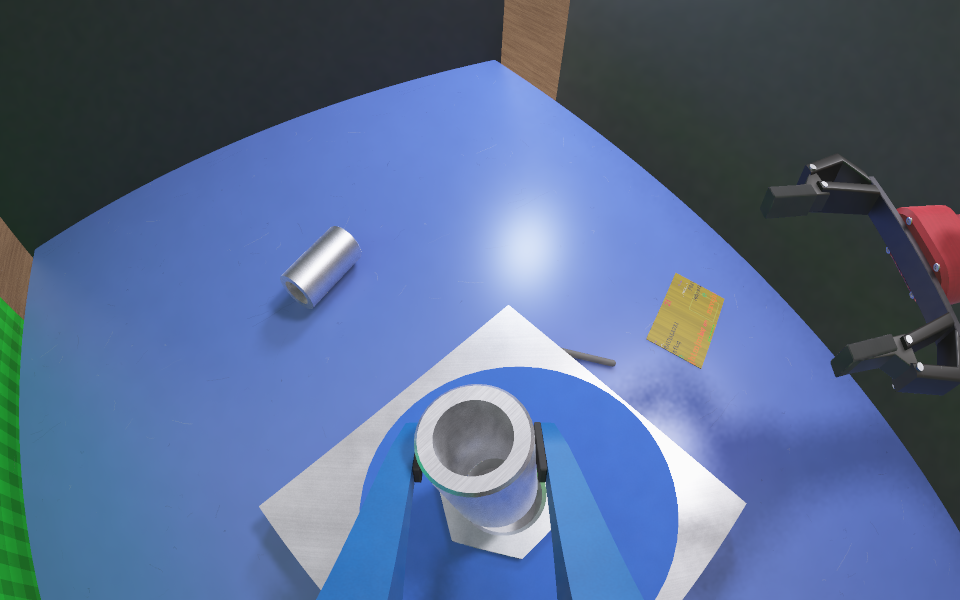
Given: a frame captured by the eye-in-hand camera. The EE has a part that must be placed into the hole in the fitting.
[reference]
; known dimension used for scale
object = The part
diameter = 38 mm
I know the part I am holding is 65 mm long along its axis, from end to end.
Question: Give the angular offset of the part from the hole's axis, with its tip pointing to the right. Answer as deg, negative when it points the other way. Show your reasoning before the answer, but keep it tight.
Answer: Tip at [493, 485]
50 mm back along its center line: [479, 451]
If it were straight, that would be at [502, 454]
The difference has a component of 23.1 px to the left
At about 2.98 px/mm, that's 23.1 / 2.98 = 7.8 mm
Its top leans asin(7.8 / 50) = 9° that way, so its tip points to the right
So: 9
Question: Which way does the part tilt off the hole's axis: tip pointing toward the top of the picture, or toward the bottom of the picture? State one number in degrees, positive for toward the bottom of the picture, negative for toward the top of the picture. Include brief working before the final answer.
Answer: Tip at [493, 485]
50 mm back along its center line: [479, 451]
If it were straight, that would be at [502, 454]
The difference has a component of 3.5 px toward the top of the picture
At about 2.81 px/mm, that's 3.5 / 2.81 = 1.2 mm
Its top leans asin(1.2 / 50) = 1° that way, so its tip points toward the bottom of the picture
So: 1
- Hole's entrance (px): [502, 493]
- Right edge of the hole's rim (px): [542, 492]
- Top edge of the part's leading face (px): [493, 445]
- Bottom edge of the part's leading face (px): [494, 527]
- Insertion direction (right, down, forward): [-0.03, 0.58, 0.81]
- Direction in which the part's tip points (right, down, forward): [0.13, 0.60, 0.79]
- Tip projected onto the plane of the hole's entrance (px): [491, 495]
